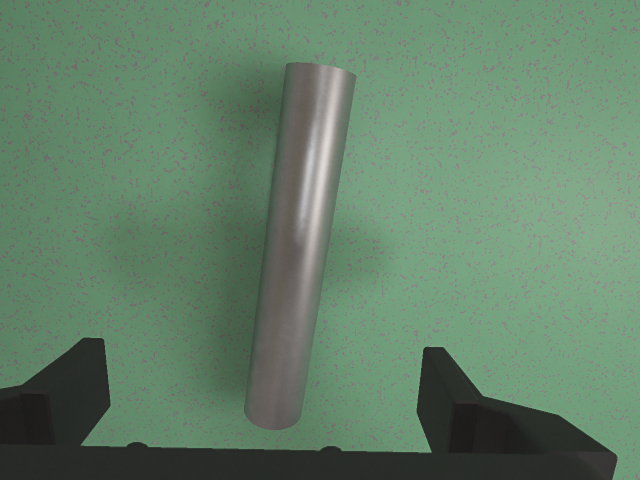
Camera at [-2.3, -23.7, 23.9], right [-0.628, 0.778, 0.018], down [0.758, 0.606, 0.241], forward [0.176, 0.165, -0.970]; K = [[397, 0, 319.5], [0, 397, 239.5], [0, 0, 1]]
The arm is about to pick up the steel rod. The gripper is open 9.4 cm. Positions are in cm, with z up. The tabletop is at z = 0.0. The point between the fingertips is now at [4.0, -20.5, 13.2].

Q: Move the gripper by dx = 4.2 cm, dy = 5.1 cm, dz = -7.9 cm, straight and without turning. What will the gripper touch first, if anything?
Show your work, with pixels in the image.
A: Path of the gripper's tip: [265, 376] to [310, 399]
Height above the table: 13.2 cm to 5.3 cm
Nothing is in the way.
Answer: Nothing
